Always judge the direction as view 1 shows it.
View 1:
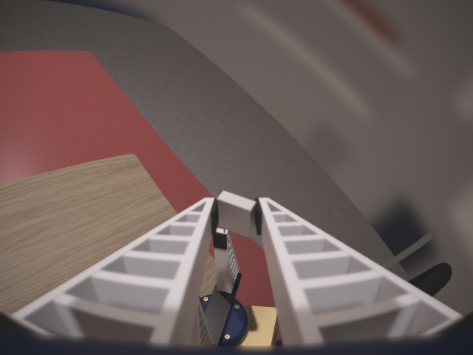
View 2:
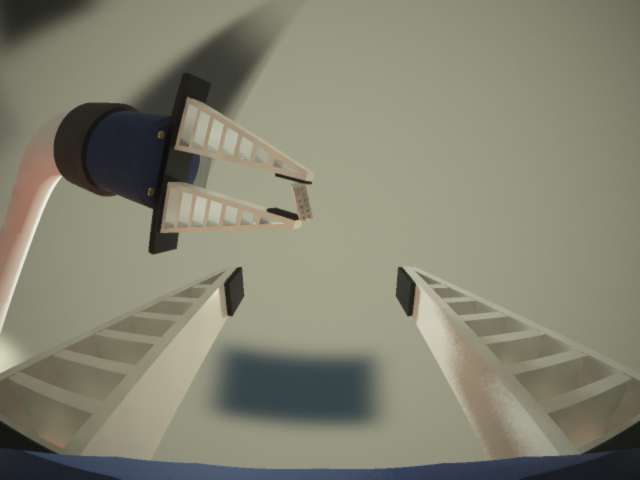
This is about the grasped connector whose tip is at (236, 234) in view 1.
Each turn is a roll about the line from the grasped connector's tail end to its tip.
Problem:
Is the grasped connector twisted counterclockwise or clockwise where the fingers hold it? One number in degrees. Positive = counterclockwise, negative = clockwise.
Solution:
-27.0
